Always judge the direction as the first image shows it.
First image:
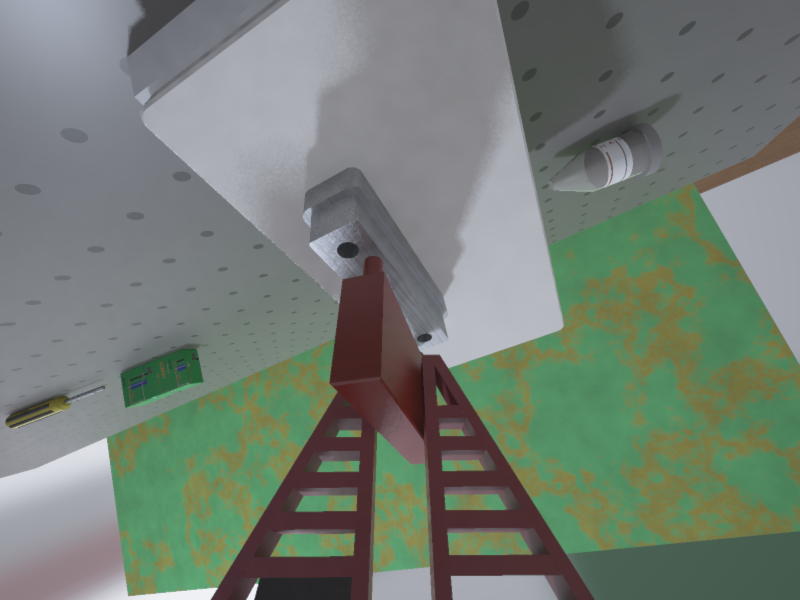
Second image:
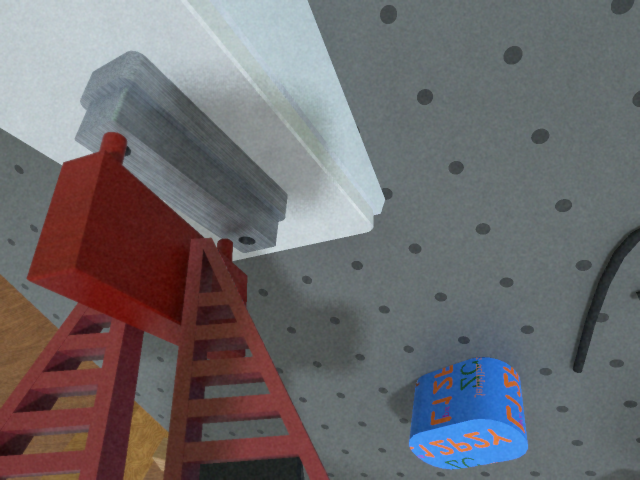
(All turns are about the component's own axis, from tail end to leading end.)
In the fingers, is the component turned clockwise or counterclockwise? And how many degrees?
counterclockwise, 15°
